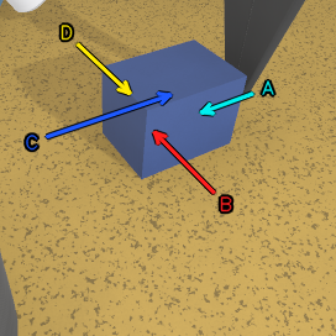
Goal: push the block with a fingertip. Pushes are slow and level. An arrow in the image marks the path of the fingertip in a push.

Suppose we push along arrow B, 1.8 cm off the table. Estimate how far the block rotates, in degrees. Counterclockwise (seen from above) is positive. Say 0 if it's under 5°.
-25
